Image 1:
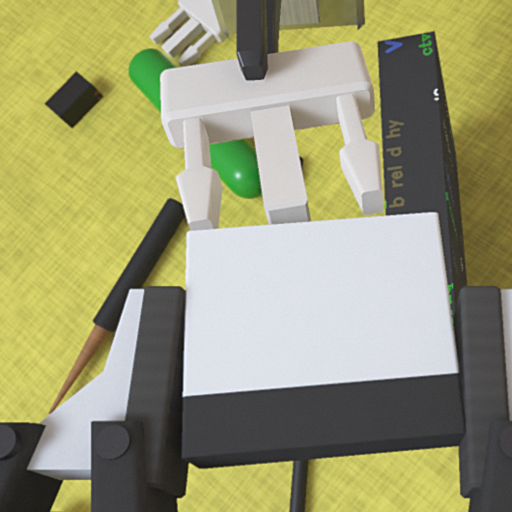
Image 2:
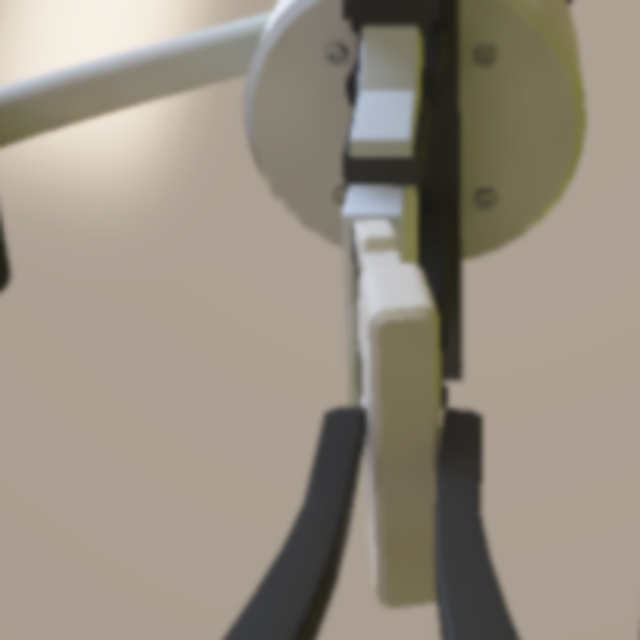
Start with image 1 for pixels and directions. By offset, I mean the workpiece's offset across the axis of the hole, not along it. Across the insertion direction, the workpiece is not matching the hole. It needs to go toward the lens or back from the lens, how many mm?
Toward the lens, 1 mm.
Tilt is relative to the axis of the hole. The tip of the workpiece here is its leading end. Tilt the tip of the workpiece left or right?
Left
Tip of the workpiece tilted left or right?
Right
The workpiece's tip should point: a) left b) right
a
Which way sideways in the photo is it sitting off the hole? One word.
left
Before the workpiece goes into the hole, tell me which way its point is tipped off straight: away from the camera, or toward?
Toward
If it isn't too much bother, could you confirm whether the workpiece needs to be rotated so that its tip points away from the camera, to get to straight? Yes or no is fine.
Yes
